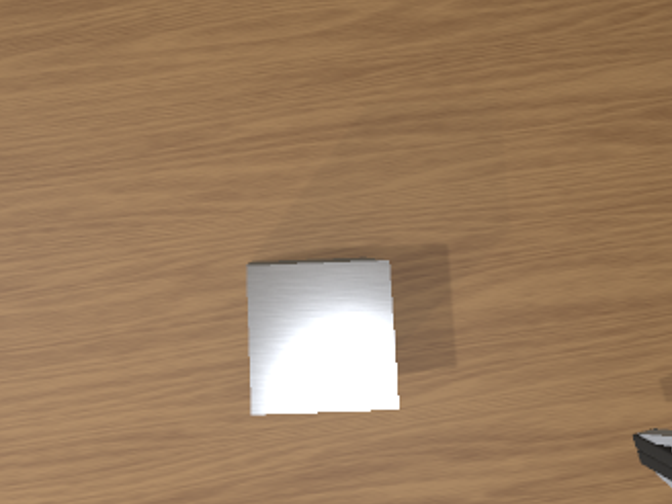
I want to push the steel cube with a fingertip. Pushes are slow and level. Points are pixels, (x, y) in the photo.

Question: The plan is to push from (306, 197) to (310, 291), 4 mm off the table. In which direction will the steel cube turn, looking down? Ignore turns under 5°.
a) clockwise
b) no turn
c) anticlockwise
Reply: b
